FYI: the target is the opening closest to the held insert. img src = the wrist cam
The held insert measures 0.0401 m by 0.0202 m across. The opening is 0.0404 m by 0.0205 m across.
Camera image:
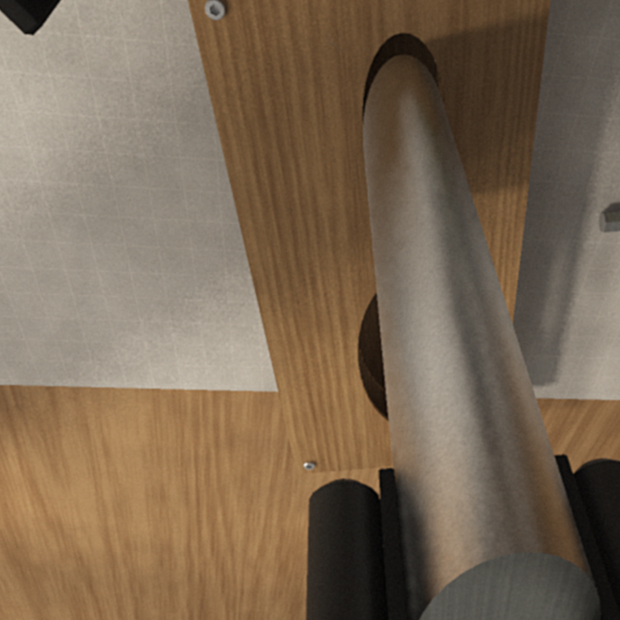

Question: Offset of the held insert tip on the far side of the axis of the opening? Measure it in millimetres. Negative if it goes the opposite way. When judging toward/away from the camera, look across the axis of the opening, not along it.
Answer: 3
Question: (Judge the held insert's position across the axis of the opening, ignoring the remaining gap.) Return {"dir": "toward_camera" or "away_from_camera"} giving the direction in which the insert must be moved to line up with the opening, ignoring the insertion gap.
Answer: {"dir": "toward_camera"}
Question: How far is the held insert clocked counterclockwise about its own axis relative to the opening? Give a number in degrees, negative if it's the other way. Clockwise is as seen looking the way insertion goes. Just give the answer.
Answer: 0.0
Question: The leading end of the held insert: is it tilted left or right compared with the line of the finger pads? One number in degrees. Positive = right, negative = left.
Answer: -0.2
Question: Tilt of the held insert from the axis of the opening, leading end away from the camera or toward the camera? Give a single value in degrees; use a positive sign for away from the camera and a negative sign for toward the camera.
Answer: 0.1
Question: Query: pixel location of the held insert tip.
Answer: (404, 142)
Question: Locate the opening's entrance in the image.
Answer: (404, 121)
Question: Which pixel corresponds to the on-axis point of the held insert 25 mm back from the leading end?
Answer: (414, 192)
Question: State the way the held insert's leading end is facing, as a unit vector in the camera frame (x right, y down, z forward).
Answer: [-0.07, -0.71, 0.71]
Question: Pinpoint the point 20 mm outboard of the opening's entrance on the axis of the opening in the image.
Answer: (411, 159)
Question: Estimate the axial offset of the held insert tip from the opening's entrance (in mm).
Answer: 5
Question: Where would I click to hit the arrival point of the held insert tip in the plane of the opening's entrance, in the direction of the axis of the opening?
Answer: (402, 132)
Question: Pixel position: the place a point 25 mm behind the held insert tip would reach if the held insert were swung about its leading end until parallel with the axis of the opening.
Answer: (414, 193)
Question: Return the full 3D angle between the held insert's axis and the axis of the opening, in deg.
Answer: 0.1
